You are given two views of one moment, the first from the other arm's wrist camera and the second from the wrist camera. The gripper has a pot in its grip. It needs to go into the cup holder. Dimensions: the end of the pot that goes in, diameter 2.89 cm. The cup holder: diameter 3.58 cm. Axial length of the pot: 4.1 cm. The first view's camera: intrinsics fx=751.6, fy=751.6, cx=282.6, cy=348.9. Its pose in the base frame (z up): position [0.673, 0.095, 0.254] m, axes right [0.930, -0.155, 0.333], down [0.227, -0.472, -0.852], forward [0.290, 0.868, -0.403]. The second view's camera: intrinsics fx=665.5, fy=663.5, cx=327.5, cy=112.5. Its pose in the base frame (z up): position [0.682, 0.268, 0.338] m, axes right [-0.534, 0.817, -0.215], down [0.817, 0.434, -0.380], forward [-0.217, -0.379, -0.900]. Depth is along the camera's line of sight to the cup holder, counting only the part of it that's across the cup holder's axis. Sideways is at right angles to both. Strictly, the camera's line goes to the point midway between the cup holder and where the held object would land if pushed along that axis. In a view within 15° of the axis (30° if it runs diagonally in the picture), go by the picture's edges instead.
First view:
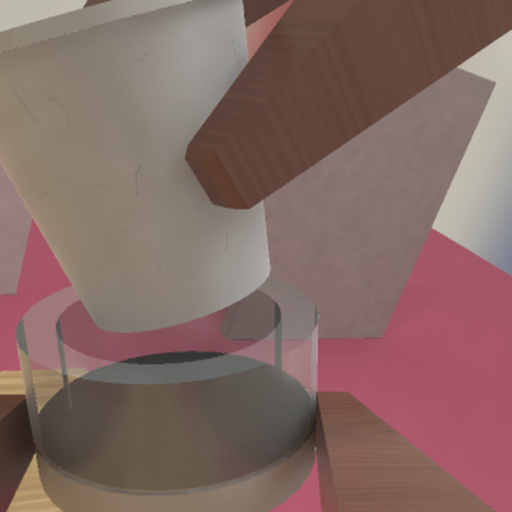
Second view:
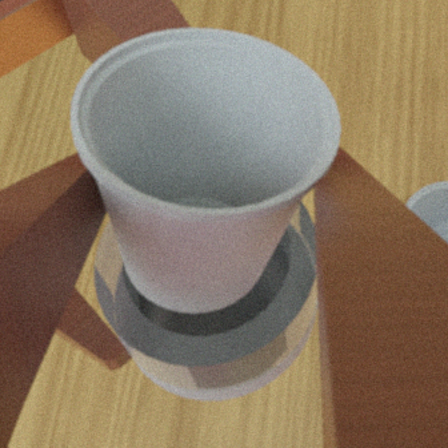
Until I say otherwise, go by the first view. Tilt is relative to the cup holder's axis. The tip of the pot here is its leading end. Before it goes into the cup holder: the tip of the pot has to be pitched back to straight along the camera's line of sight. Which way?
Away from the lens
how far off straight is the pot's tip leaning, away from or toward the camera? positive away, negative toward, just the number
-3°
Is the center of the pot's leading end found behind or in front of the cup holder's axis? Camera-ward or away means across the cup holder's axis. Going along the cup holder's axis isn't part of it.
In front
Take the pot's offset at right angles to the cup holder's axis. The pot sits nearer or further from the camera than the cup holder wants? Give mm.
Nearer, 1 mm.
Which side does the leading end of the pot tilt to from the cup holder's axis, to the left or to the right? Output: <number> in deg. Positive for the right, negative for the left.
14
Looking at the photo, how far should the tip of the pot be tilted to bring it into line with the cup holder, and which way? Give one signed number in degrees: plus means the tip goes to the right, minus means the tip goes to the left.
-14°
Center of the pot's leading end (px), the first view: (182, 291)
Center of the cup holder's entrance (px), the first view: (170, 315)
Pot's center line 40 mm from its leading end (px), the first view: (95, 25)
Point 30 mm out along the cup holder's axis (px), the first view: (156, 123)
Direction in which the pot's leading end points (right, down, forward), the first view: [0.24, 0.88, 0.40]
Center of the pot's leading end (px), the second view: (196, 250)
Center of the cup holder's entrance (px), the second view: (207, 253)
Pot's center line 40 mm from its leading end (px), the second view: (211, 113)
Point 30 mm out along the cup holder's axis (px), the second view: (187, 180)
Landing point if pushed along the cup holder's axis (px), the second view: (198, 258)
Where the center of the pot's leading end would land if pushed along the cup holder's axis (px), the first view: (183, 315)
